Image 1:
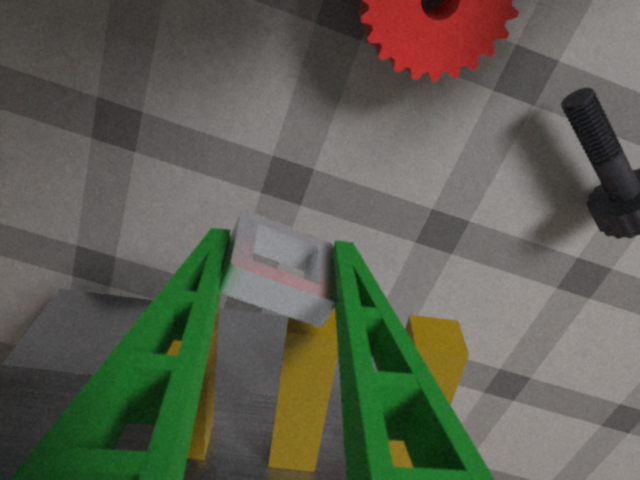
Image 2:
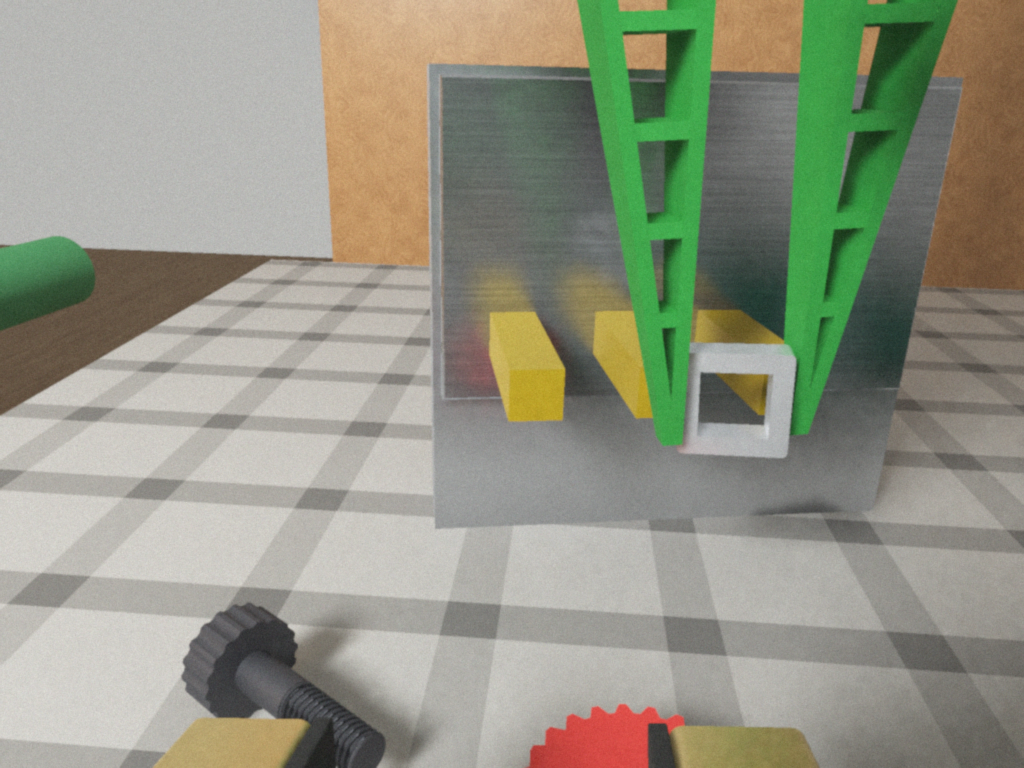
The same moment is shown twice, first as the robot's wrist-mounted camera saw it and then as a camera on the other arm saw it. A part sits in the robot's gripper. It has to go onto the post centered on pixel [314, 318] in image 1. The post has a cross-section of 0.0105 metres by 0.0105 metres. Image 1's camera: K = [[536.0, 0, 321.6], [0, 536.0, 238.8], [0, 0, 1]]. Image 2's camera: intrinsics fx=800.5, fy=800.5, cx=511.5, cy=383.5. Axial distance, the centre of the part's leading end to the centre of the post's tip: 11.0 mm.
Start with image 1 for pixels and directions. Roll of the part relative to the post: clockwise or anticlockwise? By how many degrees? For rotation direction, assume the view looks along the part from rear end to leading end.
3 deg anticlockwise
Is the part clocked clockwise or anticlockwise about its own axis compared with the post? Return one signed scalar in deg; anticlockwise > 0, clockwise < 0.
3
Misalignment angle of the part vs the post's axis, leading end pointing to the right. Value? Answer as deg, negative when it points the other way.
-17
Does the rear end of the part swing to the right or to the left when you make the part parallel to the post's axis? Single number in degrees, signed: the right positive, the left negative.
-17
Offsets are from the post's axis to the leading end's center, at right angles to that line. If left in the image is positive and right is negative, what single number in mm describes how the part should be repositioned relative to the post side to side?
-8.7 mm
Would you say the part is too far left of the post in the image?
Yes
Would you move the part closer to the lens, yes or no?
No
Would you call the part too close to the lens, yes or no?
Yes
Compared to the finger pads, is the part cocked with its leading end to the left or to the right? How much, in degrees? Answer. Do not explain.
17 deg left
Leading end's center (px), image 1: (273, 279)
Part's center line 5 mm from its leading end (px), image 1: (284, 258)
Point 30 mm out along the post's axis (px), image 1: (337, 181)
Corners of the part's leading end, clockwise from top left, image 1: (230, 234), (319, 267), (322, 329), (217, 293)
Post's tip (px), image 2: (664, 392)
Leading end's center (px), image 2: (732, 393)
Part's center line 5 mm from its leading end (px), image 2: (733, 403)
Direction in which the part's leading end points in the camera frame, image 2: [0.19, -0.35, 0.92]
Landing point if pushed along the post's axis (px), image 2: (710, 372)
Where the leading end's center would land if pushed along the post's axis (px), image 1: (268, 326)
